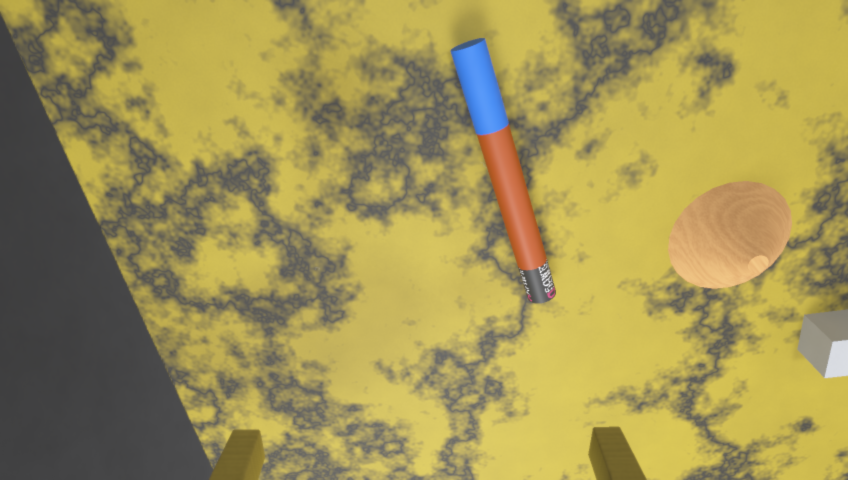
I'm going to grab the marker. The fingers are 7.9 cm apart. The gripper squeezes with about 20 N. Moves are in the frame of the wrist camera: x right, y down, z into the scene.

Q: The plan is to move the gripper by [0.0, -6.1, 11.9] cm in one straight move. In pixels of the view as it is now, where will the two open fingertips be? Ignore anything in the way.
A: [337, 214] and [512, 212]

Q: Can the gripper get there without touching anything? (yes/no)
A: yes
